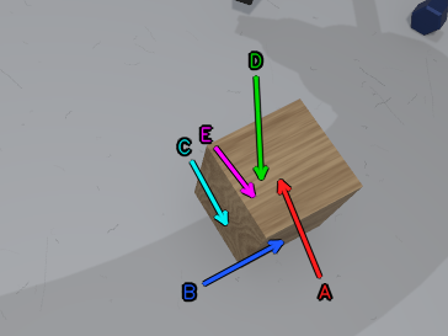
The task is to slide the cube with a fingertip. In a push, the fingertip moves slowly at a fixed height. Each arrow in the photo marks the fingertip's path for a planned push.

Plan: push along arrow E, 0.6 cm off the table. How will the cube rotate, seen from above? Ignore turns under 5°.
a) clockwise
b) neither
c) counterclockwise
b
